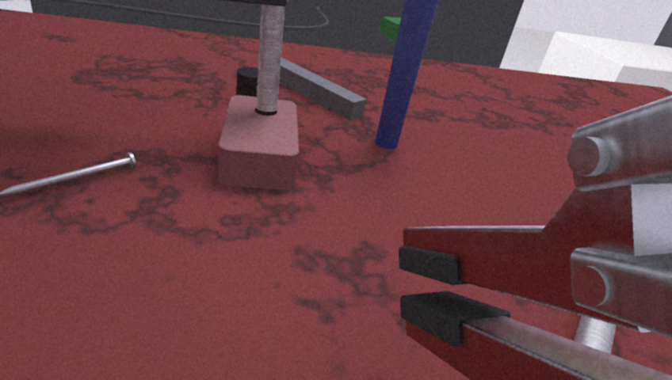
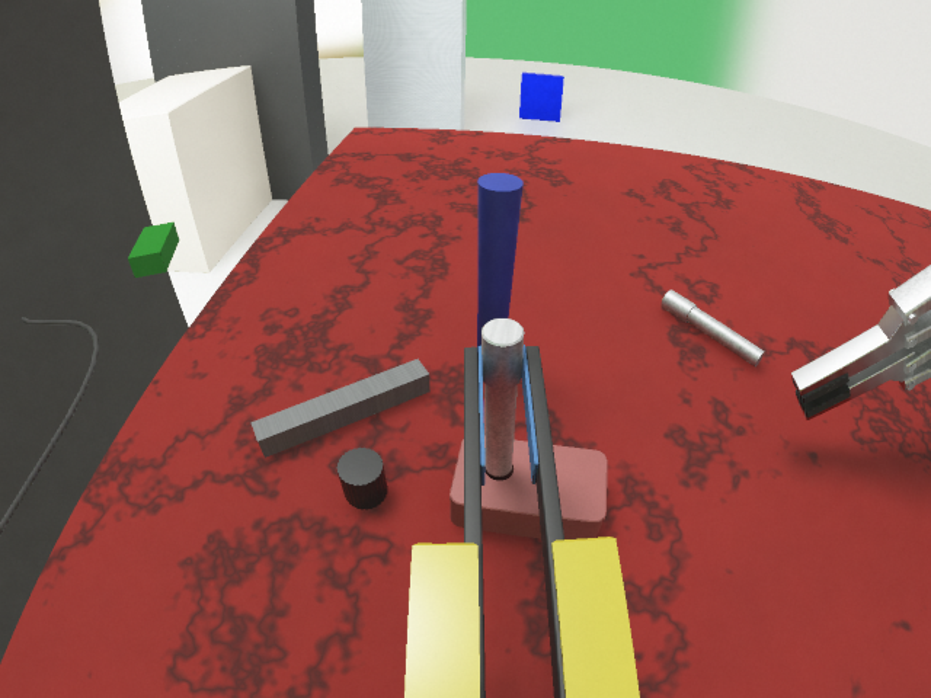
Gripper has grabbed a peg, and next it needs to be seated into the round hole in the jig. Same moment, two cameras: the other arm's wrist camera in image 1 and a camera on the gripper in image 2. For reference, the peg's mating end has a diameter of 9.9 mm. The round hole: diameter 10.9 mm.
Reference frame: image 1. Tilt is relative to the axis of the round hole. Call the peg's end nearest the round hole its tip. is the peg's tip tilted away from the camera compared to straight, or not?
no
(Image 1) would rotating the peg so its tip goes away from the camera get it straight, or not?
yes
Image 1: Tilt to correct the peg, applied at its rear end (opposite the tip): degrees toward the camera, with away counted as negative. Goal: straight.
2°
